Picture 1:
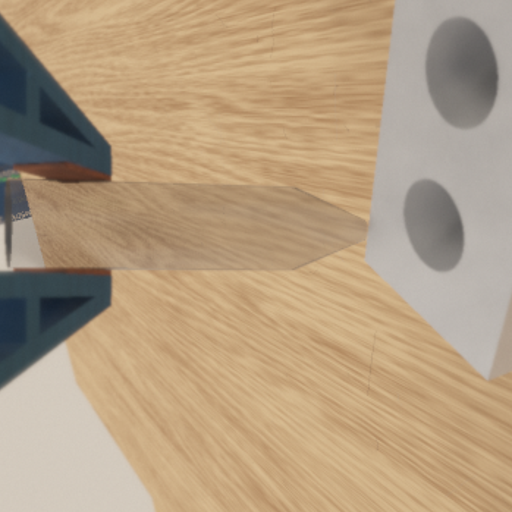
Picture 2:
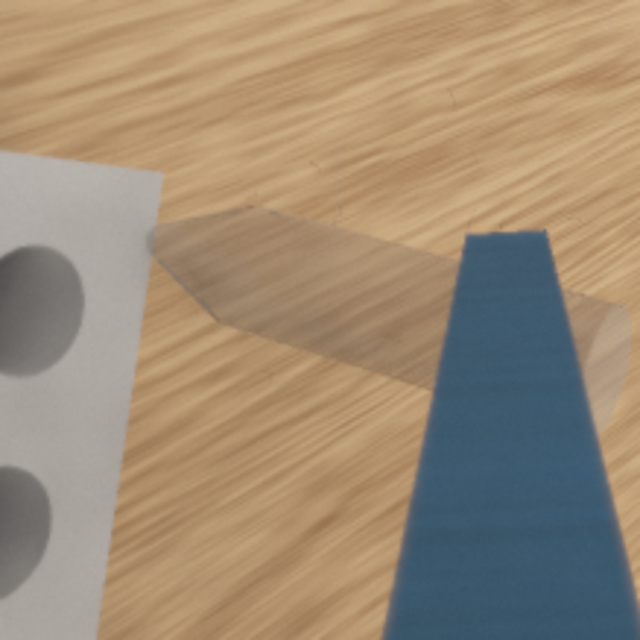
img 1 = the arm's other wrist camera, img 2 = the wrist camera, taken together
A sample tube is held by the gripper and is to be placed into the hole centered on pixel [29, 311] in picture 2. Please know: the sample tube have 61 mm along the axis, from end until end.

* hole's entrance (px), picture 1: (432, 225)
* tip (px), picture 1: (364, 230)
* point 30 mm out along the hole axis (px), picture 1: (263, 277)
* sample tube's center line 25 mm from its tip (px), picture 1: (226, 227)
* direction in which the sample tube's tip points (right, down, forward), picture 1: [0.98, 0.00, 0.22]
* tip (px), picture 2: (155, 239)
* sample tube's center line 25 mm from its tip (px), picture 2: (325, 289)
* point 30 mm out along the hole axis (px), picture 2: (194, 343)
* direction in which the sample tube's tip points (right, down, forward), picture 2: [-0.89, -0.17, 0.42]
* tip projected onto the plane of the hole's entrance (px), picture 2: (146, 238)
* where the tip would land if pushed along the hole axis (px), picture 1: (372, 227)

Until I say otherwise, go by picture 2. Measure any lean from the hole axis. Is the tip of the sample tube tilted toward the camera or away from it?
toward

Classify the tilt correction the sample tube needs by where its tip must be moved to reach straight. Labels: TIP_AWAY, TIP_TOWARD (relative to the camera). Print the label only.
TIP_AWAY

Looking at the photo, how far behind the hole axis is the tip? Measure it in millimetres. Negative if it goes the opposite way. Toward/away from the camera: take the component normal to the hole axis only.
14.5

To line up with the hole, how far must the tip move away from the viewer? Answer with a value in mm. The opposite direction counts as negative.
-14.5

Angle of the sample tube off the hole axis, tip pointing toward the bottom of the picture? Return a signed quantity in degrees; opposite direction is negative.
-6

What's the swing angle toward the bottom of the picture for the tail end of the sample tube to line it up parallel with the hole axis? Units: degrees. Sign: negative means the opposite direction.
-6

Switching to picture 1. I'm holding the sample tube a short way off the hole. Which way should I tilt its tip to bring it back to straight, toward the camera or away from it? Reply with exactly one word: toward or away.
away

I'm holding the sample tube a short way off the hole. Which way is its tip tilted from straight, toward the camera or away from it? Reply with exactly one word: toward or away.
toward
